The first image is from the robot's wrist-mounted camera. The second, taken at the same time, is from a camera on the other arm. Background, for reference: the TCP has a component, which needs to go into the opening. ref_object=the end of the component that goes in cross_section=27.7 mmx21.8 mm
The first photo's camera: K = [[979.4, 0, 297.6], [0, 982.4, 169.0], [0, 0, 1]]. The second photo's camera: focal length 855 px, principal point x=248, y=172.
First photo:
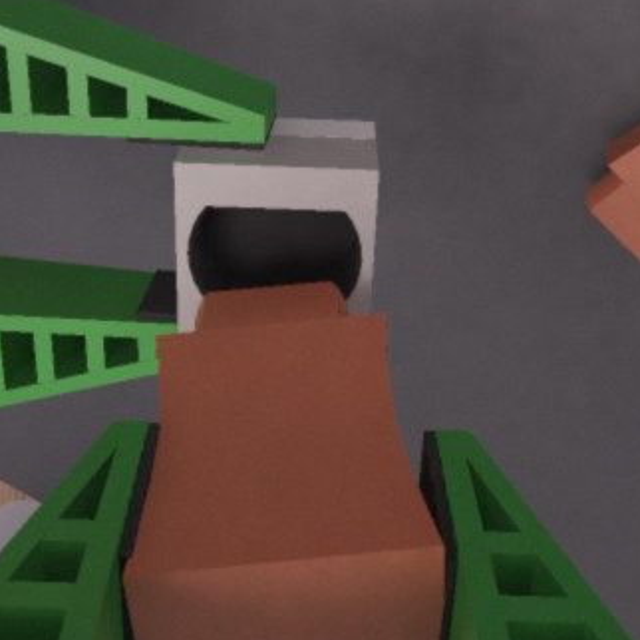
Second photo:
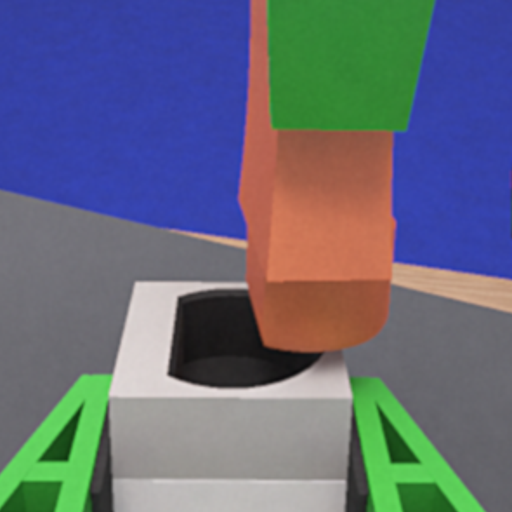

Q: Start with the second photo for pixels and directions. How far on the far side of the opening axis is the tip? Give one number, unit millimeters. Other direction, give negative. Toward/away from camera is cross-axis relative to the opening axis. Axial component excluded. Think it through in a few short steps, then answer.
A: The second photo: tip at x=301, y=314, opening at x=231, y=333
The first photo: tip at x=272, y=322, opening at x=274, y=257
Let g be the gap along the axis, d the offset away from the second photo's camera, and s the offset to the right in the second photo
s ≈ 11.3 mm
In the second photo it looks 3.2 mm out along the axis: 0.86 g + 0.51 d - 0.02 s = 3.2
In the first photo it looks 1.0 mm across the axis (right is positive): 1.0 d + 0.04 s = 1.0
Solving: g = 3.7 mm, d = 0.5 mm
Answer: 0.5

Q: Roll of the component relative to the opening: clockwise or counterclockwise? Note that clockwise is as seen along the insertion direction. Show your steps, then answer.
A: Across its tip, its midline runs from x=238, y=315 to x=363, y=313
Matched to the opening, that would run from x=238, y=312 to x=364, y=315
So it's rolled about 6° counterclockwise
Answer: Counterclockwise

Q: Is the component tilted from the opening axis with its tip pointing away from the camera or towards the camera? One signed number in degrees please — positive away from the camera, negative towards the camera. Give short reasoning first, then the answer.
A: Tip at x=301, y=314
20 mm back along its center line: x=307, y=195
If it were straight, that would be at x=306, y=199
The difference has a component of 4.5 px away from the camera
At about 2.43 px/mm, that's 4.5 / 2.43 = 1.9 mm
Its tail end leans asin(1.9 / 20) = 5° that way, so its tip points towards the camera
Answer: -5
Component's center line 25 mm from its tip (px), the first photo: x=277, y=411
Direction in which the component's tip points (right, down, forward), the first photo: [-0.06, -0.41, 0.91]
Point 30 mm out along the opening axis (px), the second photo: x=233, y=160
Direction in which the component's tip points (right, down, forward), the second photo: [-0.03, 0.97, 0.26]
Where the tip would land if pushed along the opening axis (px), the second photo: x=300, y=333
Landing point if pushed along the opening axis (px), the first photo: x=273, y=312
